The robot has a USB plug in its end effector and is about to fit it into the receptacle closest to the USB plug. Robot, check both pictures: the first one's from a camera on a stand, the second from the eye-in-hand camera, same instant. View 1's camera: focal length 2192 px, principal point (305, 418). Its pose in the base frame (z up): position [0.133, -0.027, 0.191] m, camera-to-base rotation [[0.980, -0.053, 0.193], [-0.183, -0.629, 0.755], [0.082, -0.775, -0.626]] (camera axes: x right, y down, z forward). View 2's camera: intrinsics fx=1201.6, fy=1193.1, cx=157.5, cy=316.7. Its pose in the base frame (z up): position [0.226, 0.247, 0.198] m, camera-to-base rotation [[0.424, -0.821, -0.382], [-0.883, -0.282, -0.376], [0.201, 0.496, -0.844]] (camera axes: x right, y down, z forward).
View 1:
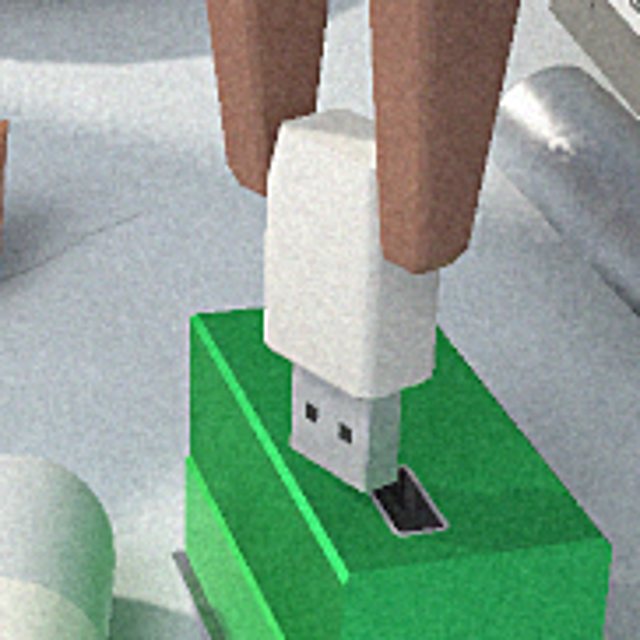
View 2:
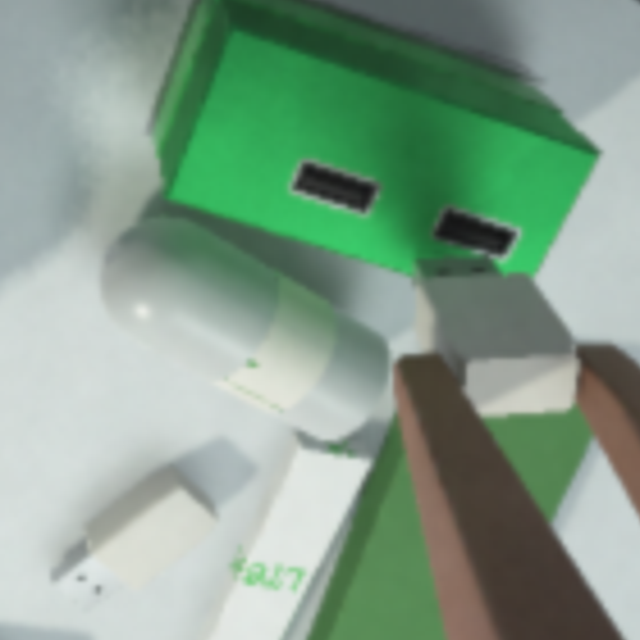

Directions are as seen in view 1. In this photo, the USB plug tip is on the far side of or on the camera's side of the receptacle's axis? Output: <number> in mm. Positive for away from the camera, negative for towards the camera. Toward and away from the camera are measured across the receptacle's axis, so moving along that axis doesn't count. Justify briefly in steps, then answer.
View 1: tip at (342, 465), receptacle at (401, 500)
View 2: tip at (451, 269), receptacle at (476, 233)
Let g be the gap along the axis, d the offset away from view 1's camera, and s the offset to the right in view 1
s ≈ -6.2 mm
In view 1 it looks 3.2 mm out along the axis: 0.86 g + 0.51 d + 0.01 s = 3.2
In view 2 it looks 2.6 mm out along the axis: 0.47 g - 0.86 d - 0.21 s = 2.6
Solving: g = 3.5 mm, d = 0.4 mm
Final answer: 0.4

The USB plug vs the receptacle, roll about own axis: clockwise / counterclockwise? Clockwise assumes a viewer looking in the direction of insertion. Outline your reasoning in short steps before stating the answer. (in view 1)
Across its tip, its midline runs from (326, 471) to (359, 458)
Matched to the receptacle, that would run from (322, 467) to (363, 462)
So it's rolled about 23° counterclockwise
Final answer: counterclockwise

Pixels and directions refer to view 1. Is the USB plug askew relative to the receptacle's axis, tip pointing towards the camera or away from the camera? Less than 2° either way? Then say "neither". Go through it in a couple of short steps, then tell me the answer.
If it were straight, the USB plug would be seen about 60° from end-on
It's seen about 60° from end-on
Its tail end leans 60 - 60 = 0°
Final answer: neither
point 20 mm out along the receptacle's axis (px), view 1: (411, 326)
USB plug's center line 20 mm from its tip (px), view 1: (350, 289)
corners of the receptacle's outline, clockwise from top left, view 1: (360, 473), (404, 467), (444, 527), (399, 533)
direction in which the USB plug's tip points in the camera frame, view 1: [-0.03, 0.88, 0.48]
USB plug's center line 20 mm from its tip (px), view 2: (486, 328)
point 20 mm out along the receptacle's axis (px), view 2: (513, 288)
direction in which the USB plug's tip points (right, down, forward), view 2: [-0.03, -0.45, 0.89]
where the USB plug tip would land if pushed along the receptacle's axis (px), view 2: (445, 260)
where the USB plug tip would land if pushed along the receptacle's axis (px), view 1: (341, 494)
